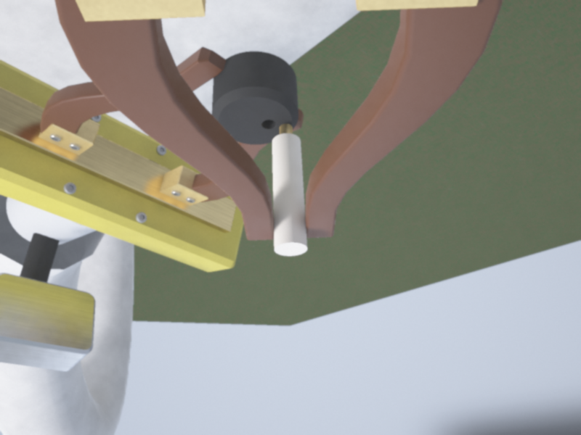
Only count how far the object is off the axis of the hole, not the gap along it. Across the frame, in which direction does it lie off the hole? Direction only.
right
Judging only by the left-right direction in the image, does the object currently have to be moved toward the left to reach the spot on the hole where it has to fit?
Yes
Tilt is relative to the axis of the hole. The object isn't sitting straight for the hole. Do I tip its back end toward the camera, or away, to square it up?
Toward
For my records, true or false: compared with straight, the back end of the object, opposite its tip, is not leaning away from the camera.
False
